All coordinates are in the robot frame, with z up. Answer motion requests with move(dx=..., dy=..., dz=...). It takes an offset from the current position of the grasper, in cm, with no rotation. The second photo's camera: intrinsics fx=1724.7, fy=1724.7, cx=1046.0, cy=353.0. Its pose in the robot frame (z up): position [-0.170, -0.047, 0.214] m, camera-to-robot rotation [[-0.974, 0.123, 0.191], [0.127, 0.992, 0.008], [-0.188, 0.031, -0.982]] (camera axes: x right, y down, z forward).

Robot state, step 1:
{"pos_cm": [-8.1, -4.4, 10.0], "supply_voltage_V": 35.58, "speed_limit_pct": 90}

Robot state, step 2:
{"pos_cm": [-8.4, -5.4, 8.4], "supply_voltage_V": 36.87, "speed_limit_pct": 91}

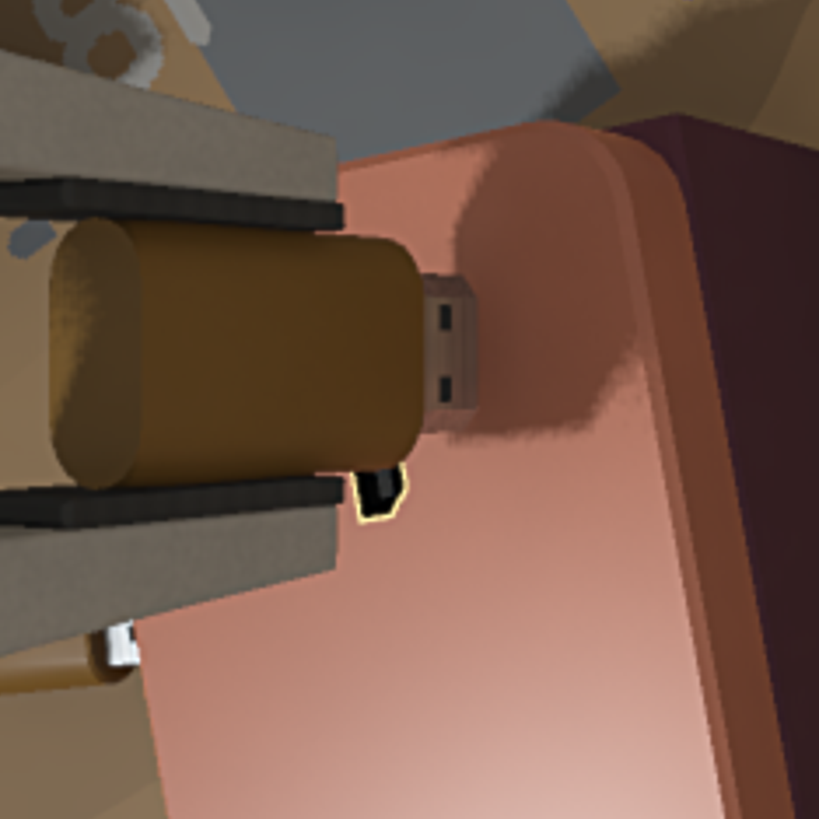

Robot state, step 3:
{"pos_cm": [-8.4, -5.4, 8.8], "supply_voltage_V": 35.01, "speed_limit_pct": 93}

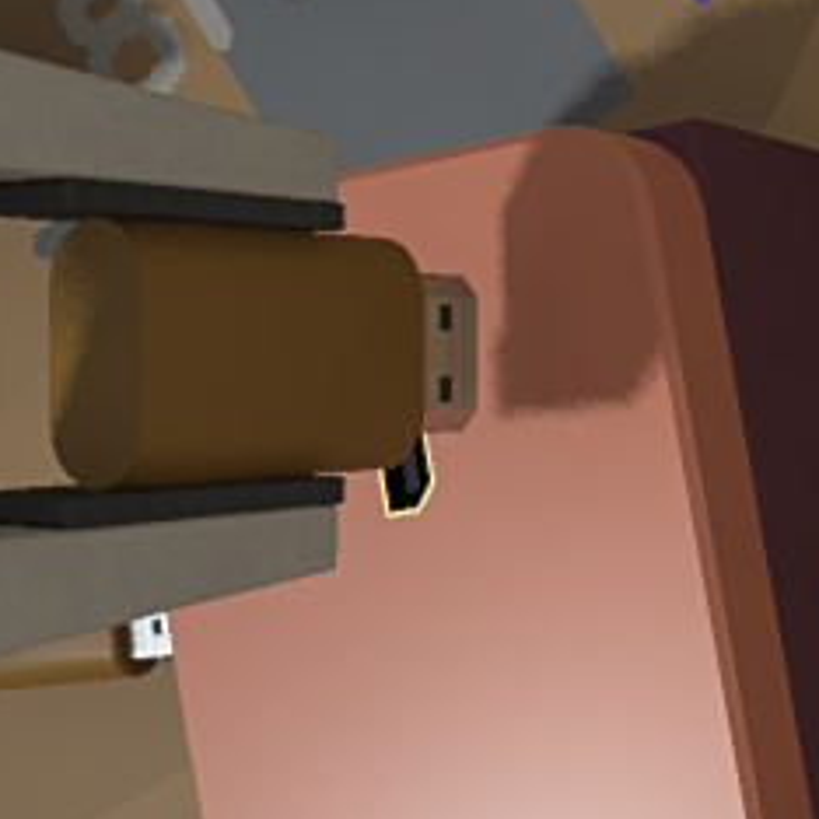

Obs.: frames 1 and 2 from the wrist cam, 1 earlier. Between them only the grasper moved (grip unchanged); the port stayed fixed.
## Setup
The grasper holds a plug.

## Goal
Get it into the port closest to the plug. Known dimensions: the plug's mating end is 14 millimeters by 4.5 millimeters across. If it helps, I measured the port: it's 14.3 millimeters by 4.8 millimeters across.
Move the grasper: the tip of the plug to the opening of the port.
move(dx=1.1, dy=0.7, dz=-0.7)

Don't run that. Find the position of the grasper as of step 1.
[-8.1, -4.4, 10.0]
